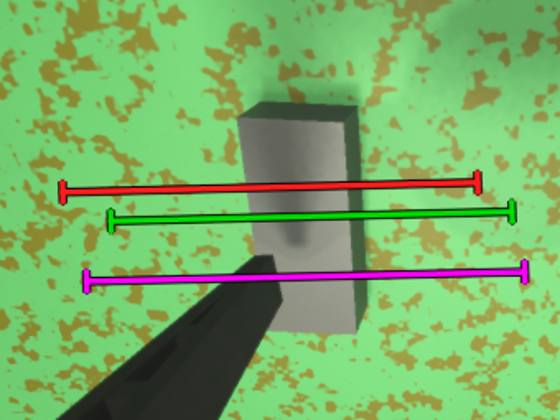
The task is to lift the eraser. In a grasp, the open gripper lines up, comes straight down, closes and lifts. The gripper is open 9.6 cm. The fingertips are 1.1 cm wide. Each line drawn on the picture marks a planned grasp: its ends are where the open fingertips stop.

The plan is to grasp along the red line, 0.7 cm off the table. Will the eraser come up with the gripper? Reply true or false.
true
